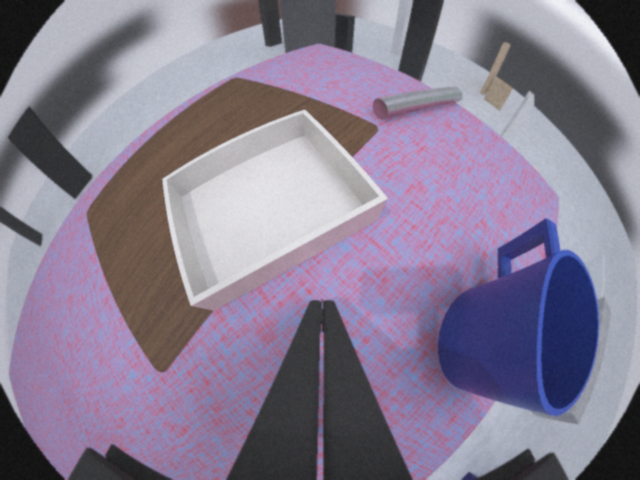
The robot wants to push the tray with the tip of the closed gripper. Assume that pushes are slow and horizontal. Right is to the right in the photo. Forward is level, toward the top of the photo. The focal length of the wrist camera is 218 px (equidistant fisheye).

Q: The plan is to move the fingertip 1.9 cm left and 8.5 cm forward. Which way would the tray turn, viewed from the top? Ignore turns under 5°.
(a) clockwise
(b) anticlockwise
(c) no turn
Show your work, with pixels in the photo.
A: The push goes from (322, 304) to (295, 182).
In the photo, it goes mostly up.
The center of mass is at (261, 198). Projected to the push's height, it's at (256, 188).
The push's line passes right of the center of mass.
Pushing up, right of the center of mass, turns it counterclockwise.
Answer: b
